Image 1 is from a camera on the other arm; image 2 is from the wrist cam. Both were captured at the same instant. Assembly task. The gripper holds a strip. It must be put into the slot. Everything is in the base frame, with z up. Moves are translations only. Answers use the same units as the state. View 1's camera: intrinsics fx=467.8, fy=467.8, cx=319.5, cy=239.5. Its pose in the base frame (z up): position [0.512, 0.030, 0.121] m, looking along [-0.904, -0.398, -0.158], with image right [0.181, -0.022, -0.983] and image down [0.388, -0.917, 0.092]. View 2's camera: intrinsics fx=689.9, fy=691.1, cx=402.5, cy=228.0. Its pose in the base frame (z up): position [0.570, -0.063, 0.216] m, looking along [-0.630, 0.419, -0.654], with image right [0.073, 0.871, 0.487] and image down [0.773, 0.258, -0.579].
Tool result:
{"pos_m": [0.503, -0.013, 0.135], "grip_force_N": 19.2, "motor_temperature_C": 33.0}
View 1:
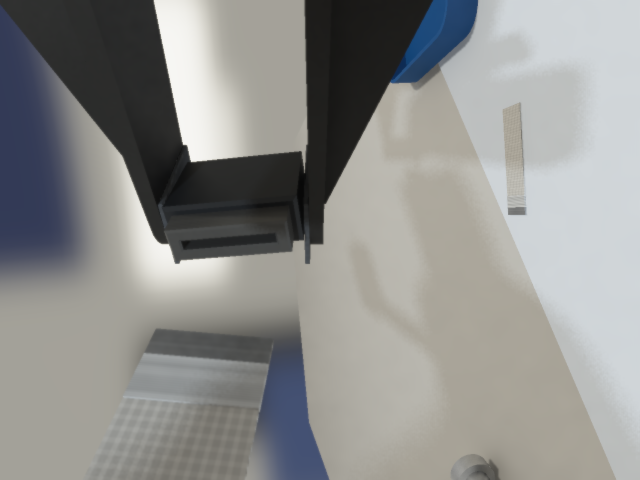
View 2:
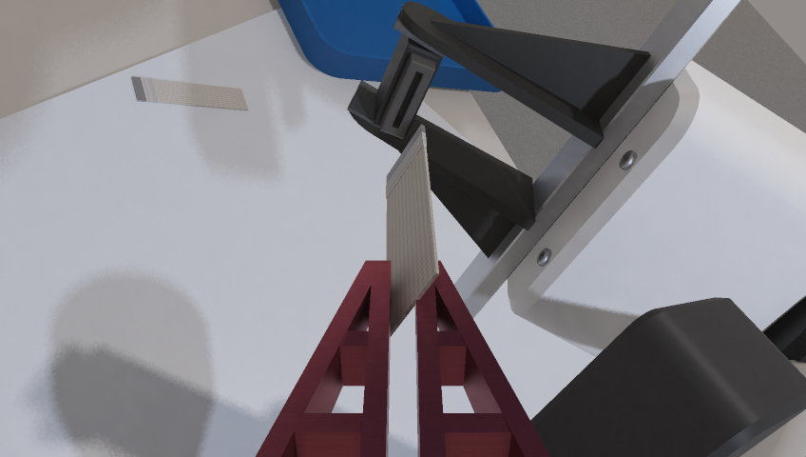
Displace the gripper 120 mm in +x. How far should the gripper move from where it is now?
[0.120, 0.000, 0.000]
